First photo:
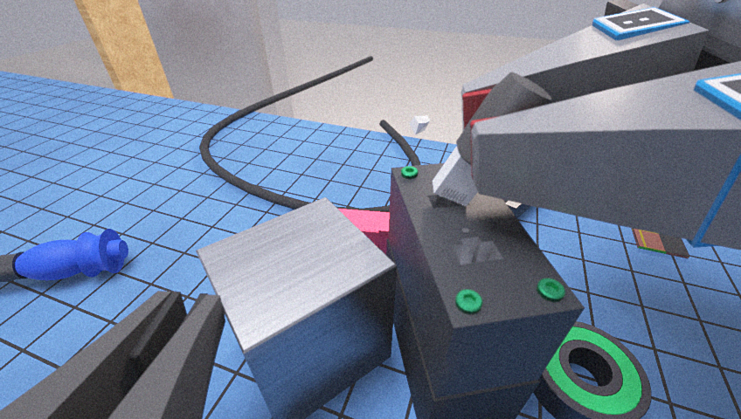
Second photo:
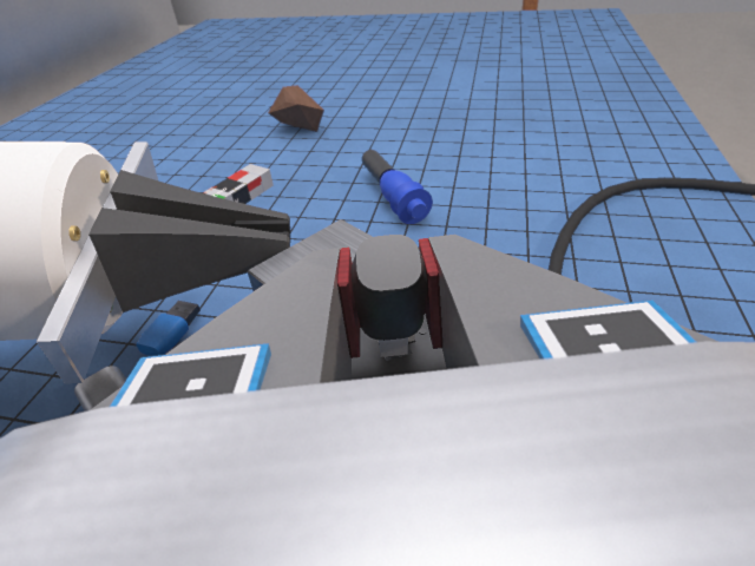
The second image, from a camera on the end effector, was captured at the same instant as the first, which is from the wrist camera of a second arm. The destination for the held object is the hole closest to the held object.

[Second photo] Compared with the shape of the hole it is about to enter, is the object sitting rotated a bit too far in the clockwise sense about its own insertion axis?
Yes
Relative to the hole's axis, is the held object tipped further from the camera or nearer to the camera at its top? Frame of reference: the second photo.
Nearer
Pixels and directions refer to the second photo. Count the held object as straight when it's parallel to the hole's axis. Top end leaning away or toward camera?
toward
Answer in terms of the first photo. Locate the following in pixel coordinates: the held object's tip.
(448, 193)
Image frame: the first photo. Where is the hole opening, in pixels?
(448, 200)
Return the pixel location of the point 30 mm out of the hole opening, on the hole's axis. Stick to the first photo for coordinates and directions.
(463, 111)
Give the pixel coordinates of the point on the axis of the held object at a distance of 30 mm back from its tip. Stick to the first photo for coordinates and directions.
(509, 113)
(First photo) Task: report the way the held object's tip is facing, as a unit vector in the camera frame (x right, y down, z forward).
[-0.40, 0.69, 0.61]
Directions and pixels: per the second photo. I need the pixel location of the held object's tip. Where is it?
(391, 333)
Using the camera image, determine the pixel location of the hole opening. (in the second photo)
(391, 340)
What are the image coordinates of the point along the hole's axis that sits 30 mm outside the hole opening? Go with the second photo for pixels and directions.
(384, 244)
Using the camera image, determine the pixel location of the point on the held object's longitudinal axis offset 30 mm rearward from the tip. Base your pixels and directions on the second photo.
(389, 281)
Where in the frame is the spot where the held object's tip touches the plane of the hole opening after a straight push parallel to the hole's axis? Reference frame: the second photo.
(392, 340)
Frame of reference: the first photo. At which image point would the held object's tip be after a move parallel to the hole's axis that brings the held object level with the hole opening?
(447, 199)
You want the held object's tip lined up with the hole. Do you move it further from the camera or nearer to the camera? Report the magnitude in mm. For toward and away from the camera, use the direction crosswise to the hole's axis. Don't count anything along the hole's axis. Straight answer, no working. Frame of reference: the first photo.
Nearer, 0.1 mm
